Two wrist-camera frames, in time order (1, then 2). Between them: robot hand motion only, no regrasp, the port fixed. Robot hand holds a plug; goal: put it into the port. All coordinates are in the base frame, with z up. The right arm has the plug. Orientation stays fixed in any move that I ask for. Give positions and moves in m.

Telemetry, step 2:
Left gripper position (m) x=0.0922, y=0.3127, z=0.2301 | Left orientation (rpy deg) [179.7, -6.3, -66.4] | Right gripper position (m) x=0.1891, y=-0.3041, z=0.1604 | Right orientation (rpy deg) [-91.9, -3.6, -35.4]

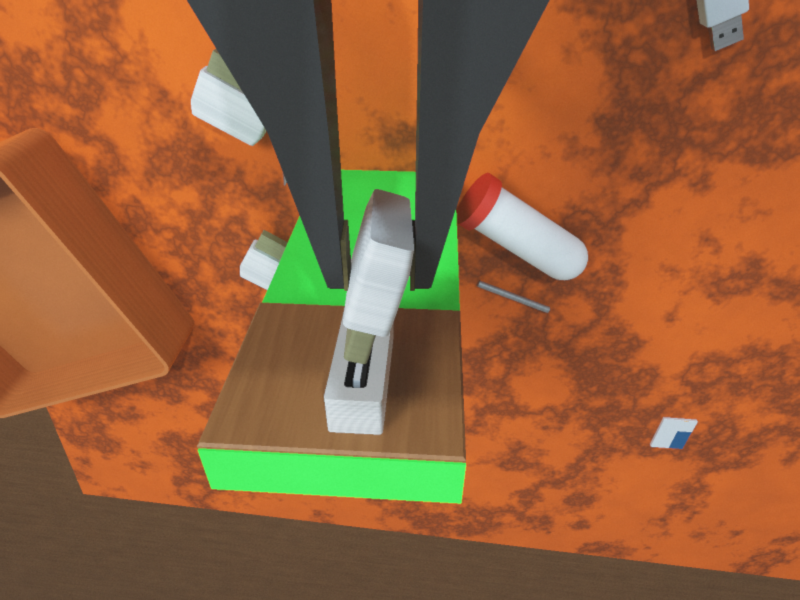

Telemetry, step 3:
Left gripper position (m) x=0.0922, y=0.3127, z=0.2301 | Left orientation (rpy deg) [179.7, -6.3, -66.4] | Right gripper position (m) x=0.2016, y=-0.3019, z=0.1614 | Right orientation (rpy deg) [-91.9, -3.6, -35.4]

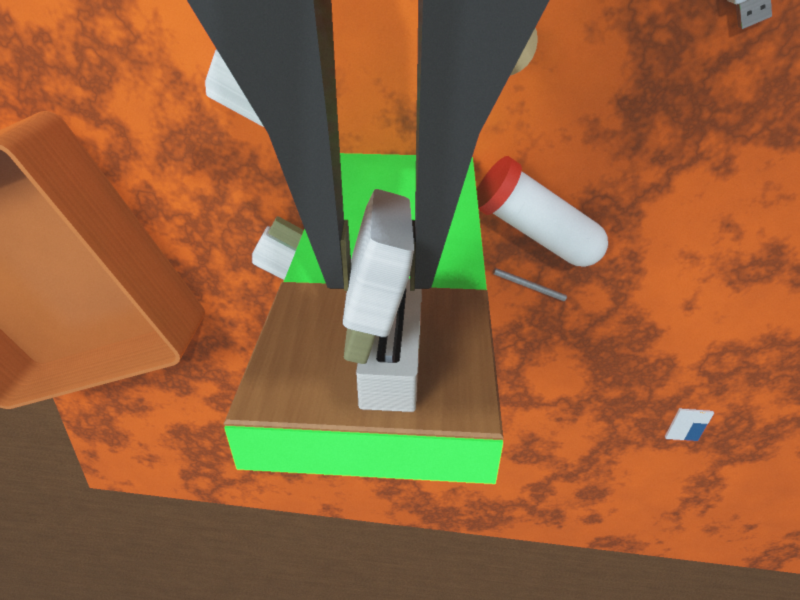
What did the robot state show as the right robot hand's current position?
x=0.2016, y=-0.3019, z=0.1614
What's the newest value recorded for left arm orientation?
[179.7, -6.3, -66.4]
